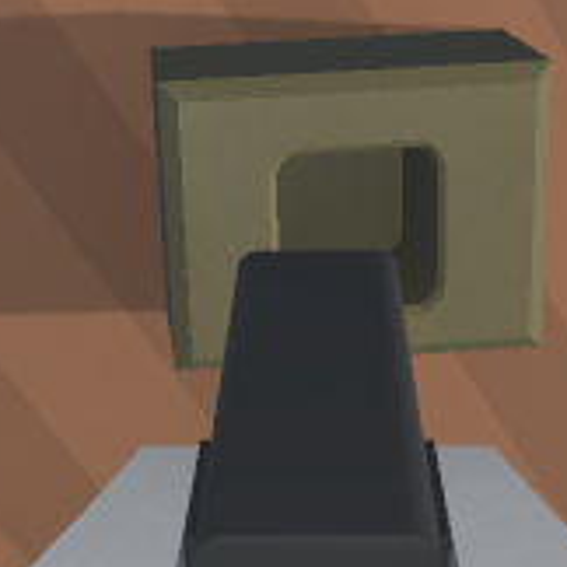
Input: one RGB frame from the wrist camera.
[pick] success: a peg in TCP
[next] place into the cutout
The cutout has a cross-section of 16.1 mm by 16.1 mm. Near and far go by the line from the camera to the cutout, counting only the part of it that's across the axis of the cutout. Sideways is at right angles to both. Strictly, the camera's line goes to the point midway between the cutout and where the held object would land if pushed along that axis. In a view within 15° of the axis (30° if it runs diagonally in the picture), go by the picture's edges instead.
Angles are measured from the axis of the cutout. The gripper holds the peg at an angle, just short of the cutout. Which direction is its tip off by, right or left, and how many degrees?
Right, 7 degrees

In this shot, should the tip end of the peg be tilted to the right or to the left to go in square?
It should be tilted to the left.

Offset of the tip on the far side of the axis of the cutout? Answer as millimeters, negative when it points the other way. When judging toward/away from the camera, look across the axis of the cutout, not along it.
3.3
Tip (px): (317, 327)
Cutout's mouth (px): (359, 233)
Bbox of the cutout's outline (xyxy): [276, 147, 439, 316]
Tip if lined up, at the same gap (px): (375, 260)
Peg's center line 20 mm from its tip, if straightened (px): (347, 400)
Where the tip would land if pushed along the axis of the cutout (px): (304, 296)
